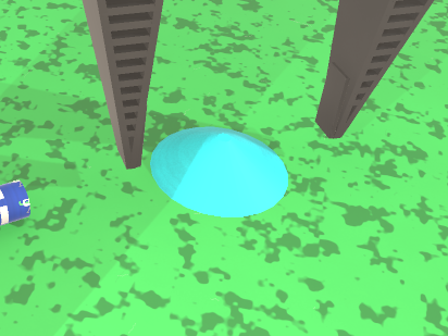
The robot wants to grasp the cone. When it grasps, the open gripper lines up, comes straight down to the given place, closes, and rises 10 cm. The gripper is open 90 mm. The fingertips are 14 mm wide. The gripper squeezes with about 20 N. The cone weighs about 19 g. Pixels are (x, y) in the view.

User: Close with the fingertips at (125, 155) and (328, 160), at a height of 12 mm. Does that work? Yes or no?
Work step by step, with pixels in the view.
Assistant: Way in: clear.
The fingers overlap it by 6 mm from their tips.
They meet a corner or a slope.
That's too steep for friction to hold.
Answer: No
